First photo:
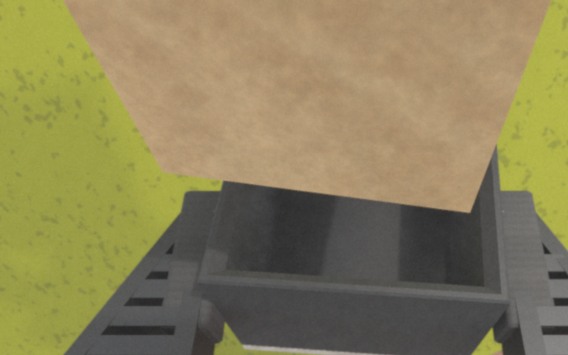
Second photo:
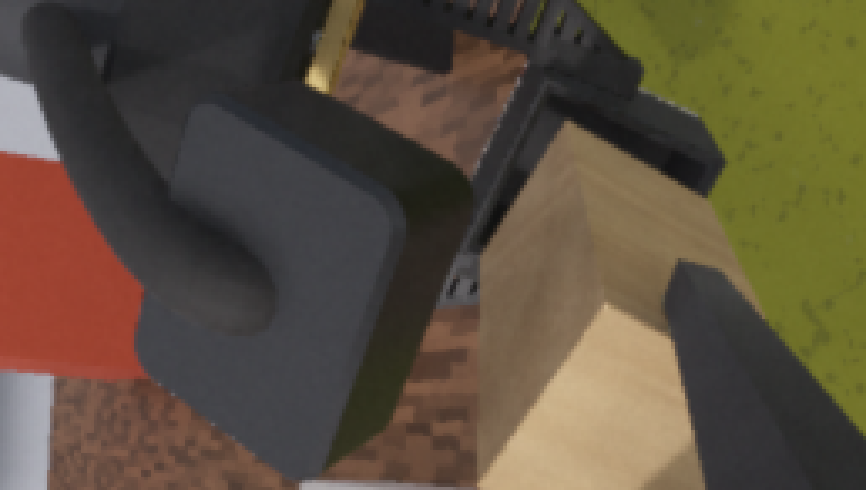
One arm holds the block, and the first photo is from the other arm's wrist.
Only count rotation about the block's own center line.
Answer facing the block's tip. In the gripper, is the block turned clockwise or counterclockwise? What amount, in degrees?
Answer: counterclockwise, 14°

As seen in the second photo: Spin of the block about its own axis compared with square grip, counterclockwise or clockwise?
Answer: clockwise
